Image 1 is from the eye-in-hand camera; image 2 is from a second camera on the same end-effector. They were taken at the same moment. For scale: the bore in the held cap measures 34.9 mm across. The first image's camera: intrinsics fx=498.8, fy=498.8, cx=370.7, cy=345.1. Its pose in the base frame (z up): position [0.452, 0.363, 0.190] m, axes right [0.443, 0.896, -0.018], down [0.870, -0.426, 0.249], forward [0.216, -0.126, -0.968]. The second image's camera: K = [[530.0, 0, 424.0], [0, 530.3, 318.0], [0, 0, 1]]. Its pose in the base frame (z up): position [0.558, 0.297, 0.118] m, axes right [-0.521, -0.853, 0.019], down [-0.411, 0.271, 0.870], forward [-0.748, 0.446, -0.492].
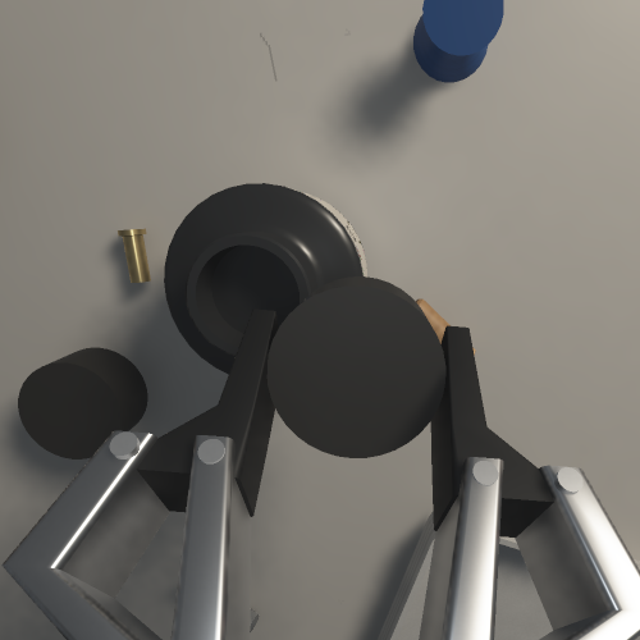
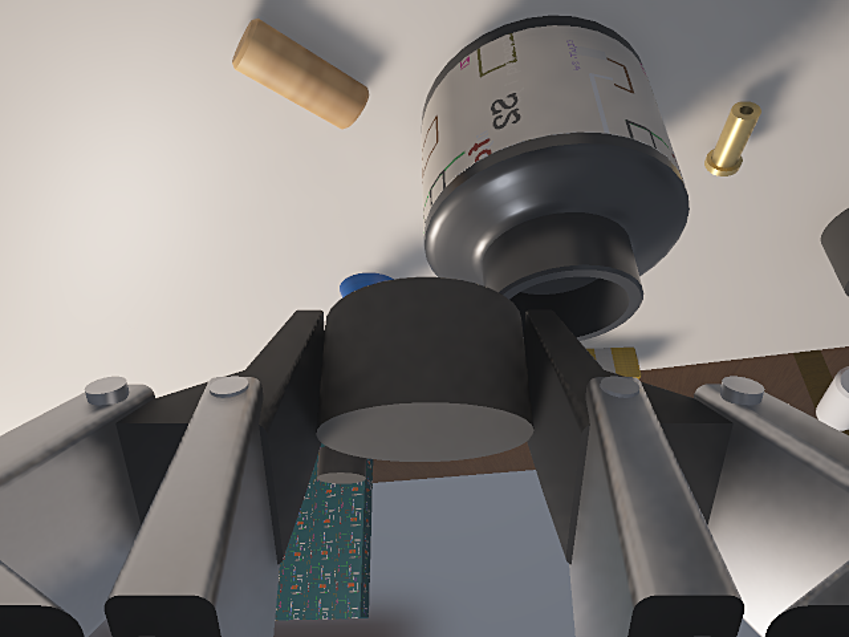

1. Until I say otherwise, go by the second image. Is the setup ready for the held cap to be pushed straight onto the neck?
Not yet. Shift the held cap 28.8 mm right and 14.5 mm away from the camera. Then guide it straight on.
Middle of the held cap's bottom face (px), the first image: [359, 351]
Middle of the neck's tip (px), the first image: [247, 298]
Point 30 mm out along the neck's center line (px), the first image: [210, 320]
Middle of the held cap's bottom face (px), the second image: [423, 327]
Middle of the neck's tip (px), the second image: [563, 311]
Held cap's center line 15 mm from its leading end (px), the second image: [424, 401]
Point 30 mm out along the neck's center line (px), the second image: [586, 447]
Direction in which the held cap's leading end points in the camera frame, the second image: [-0.01, -0.88, 0.47]
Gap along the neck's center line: 8.5 mm
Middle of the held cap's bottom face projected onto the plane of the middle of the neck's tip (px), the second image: [422, 291]
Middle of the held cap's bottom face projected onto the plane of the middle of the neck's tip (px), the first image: [360, 343]

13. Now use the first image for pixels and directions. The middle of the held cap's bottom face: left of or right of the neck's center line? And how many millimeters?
29.9 mm right

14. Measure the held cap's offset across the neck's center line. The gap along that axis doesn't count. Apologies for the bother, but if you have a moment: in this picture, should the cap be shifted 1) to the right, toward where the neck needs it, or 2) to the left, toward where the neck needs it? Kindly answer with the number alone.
2
